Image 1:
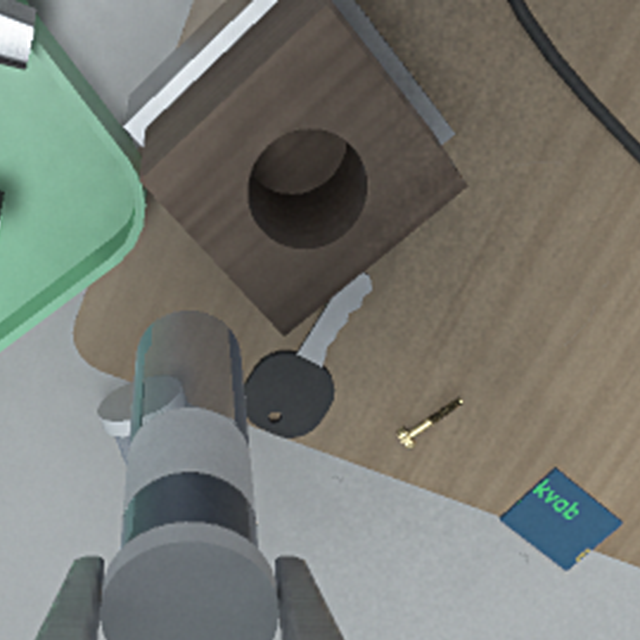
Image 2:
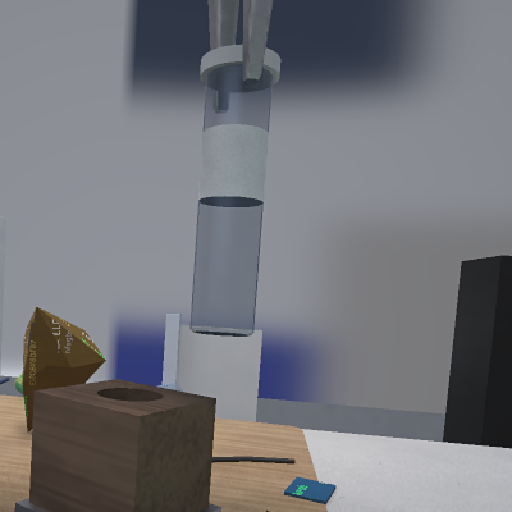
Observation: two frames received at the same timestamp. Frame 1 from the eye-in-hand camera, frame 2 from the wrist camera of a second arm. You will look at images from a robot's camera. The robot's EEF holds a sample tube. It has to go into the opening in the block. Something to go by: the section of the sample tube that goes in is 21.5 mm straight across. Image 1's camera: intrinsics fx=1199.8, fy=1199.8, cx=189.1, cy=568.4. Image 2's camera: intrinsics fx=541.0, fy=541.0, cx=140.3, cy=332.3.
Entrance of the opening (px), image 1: (307, 190)
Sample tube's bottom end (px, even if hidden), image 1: (188, 358)
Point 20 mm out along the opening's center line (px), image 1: (315, 221)
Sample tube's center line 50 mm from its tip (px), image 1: (189, 480)
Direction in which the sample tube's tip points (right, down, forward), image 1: [0.00, -0.56, 0.83]
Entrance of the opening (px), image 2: (130, 394)
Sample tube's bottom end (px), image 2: (221, 333)
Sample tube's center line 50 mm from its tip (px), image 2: (231, 183)
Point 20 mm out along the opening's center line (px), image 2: (133, 342)
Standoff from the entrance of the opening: 27 mm
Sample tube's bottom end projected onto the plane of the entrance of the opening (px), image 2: (215, 410)
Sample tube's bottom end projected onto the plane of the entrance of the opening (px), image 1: (188, 308)

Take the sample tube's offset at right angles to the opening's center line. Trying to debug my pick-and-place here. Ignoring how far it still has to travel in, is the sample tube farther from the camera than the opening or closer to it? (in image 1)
Farther

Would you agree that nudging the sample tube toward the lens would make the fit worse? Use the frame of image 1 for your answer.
No
